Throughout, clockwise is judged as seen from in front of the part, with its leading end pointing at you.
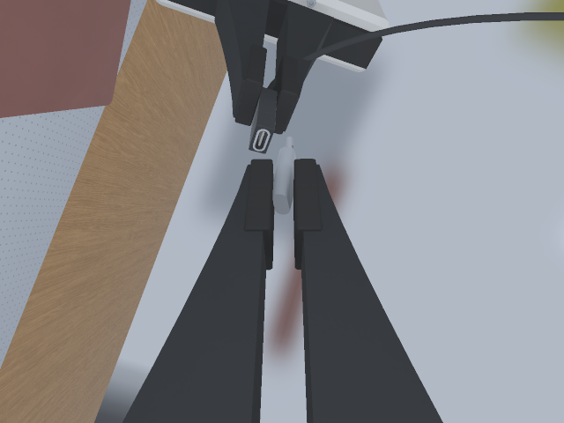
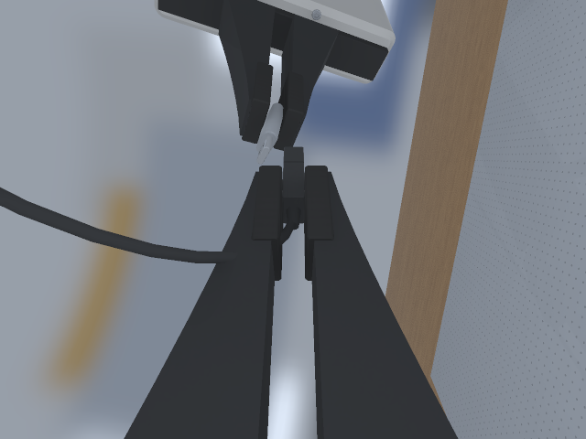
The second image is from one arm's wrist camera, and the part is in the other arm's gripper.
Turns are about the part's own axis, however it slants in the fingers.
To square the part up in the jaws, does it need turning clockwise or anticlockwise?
Anticlockwise
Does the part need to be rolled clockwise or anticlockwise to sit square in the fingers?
Anticlockwise
